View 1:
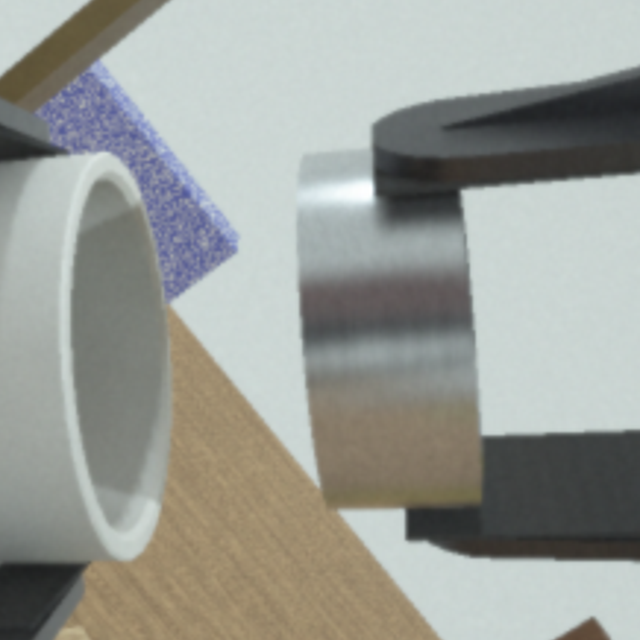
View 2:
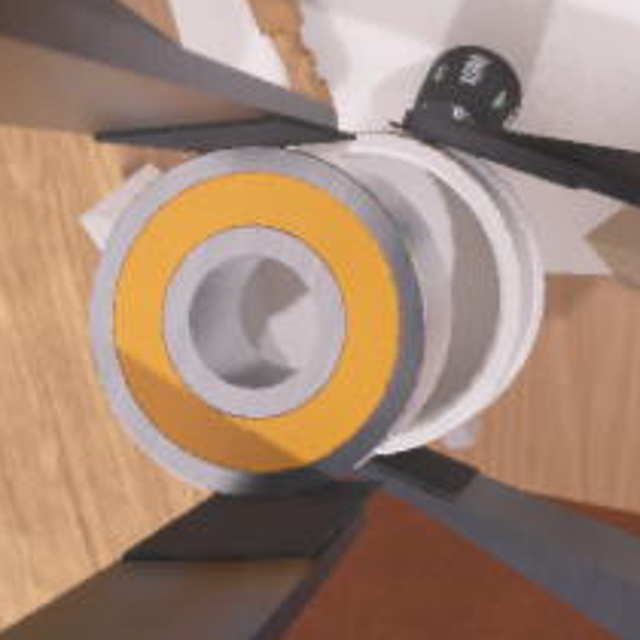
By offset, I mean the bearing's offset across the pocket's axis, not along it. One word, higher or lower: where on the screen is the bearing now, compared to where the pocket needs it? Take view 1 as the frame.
higher

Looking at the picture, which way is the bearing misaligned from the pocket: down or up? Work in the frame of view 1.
Up

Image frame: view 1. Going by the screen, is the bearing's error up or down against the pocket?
The error is up on the screen.

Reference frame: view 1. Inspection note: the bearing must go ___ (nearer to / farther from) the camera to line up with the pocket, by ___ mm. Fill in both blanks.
Nearer to, 2 mm
